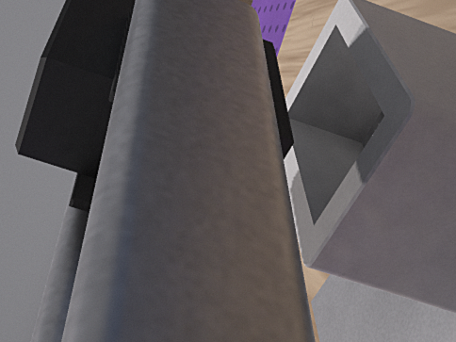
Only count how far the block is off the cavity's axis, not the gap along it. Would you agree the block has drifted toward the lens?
Yes
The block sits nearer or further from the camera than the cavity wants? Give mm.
Nearer, 4.1 mm.
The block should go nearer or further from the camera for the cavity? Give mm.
Further, 4.1 mm.
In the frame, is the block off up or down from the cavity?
down
